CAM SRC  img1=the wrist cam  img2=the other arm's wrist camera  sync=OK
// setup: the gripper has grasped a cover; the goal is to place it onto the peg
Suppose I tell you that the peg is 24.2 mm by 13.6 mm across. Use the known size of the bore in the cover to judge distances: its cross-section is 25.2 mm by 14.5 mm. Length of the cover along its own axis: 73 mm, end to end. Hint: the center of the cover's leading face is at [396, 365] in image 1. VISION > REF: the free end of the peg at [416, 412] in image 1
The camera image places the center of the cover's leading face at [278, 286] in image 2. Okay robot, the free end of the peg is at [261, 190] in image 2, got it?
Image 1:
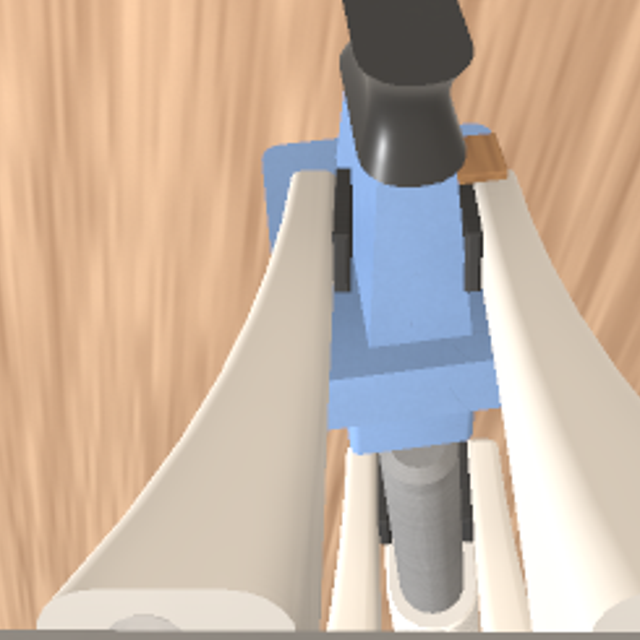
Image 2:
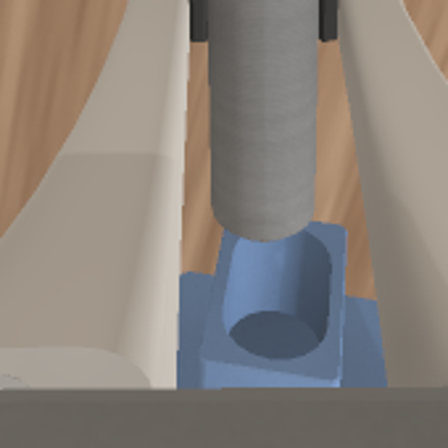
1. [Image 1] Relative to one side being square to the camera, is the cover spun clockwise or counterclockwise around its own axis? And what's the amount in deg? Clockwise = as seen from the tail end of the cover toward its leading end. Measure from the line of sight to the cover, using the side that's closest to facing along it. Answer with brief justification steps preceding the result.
Across its leading end, its midline runs from [339, 373] to [453, 358]
Square to the camera, that would run from [339, 364] to [455, 367]
So it's rolled about 10° counterclockwise
Final answer: counterclockwise, 10°
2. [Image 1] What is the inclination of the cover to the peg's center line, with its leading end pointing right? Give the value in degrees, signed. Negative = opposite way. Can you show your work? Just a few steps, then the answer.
Leading end at [396, 365]
50 mm back along its center line: [399, 147]
If it were straight, that would be at [372, 157]
The difference has a component of 27.4 px right
At about 7.85 px/mm, that's 27.4 / 7.85 = 3.5 mm
Its tail end leans asin(3.5 / 50) = 4° that way, so its leading end points left
Final answer: -4
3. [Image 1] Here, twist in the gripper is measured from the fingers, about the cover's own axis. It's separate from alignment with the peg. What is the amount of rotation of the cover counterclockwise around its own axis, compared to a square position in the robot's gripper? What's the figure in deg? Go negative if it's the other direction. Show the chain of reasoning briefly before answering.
Across its leading end, its midline runs from [339, 373] to [453, 358]
Square in the fingers, that would run from [339, 366] to [454, 365]
So it's rolled about 8° counterclockwise
Final answer: 8
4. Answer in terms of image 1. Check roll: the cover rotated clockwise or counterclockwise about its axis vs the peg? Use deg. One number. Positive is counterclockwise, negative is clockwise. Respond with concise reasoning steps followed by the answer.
Across its leading end, its midline runs from [339, 373] to [453, 358]
Matched to the peg, that would run from [339, 366] to [454, 365]
So it's rolled about 8° counterclockwise
Final answer: 8
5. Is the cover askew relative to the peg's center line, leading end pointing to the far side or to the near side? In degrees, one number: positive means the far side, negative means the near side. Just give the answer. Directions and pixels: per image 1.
-1
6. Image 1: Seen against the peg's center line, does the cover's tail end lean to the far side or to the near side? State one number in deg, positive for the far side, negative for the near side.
1
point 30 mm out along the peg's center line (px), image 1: [406, 313]
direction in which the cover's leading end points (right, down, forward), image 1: [0.03, 0.73, 0.68]
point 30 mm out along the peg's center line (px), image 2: [261, 360]
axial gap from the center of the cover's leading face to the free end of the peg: 16.0 mm
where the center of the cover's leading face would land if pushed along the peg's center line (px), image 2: [279, 192]
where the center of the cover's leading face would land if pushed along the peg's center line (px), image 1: [402, 415]
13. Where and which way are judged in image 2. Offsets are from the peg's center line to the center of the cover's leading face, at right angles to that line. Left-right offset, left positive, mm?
-2.4 mm
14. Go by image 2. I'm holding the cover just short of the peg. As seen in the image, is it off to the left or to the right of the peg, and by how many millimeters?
To the right, 2.4 mm
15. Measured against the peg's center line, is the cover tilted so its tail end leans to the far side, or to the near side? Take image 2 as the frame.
far side
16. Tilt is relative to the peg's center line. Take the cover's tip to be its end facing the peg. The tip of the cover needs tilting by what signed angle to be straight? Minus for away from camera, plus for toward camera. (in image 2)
-2°
